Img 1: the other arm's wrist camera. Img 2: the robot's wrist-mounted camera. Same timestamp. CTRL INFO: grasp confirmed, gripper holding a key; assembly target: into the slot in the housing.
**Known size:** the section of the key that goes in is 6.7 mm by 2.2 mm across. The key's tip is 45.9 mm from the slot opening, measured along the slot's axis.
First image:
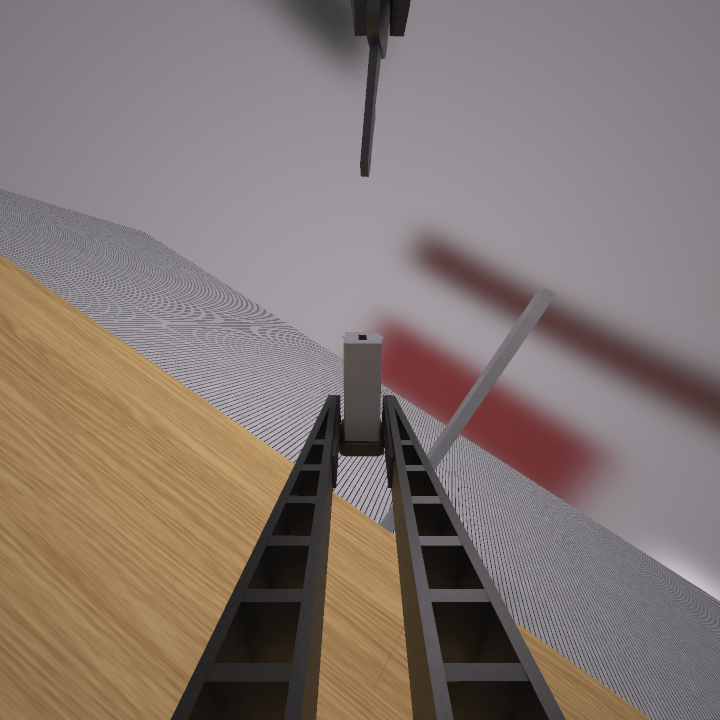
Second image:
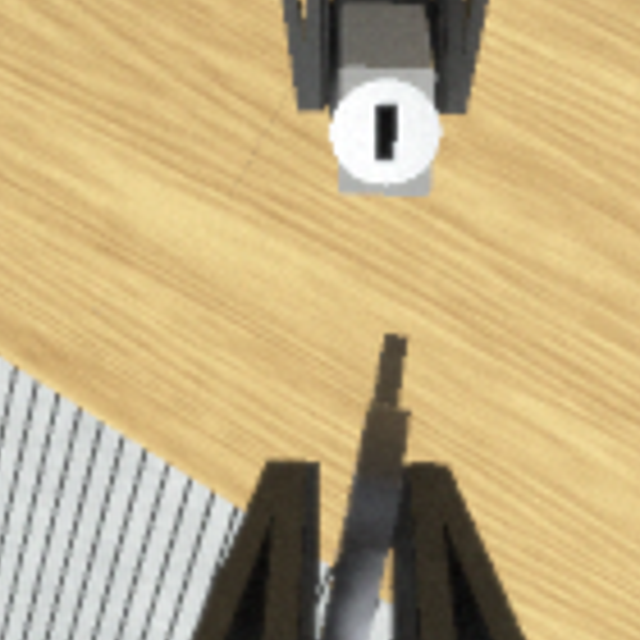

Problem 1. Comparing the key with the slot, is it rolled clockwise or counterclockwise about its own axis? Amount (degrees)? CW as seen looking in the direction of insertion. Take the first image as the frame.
clockwise, 10°
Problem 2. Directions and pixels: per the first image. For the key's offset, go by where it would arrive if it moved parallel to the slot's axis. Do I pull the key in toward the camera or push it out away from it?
Pull it in toward the camera, 7.0 mm.
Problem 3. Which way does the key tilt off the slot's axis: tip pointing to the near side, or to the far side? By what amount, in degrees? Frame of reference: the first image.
far side, 4°
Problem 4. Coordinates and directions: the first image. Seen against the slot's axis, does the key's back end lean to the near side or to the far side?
near side
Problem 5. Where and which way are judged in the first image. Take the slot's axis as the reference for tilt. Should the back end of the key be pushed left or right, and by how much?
Left, 5°
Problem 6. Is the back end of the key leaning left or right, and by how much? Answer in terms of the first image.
Right, 5°
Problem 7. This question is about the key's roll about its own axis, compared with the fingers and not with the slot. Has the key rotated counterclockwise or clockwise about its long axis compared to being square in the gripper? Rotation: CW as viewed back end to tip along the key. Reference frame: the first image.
clockwise
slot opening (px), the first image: (362, 337)
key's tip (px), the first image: (364, 176)
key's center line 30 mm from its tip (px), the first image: (375, 48)
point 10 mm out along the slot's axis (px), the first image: (362, 304)
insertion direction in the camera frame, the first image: [-0.01, 0.96, 0.28]
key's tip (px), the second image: (391, 356)
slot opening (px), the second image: (386, 132)
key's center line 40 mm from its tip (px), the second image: (359, 559)
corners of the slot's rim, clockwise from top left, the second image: (376, 103), (397, 103), (395, 161), (374, 161)
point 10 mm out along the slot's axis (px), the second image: (387, 160)
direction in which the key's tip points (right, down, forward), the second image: [0.07, -0.34, 0.94]
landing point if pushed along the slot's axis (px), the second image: (382, 189)
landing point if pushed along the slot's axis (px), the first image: (362, 332)
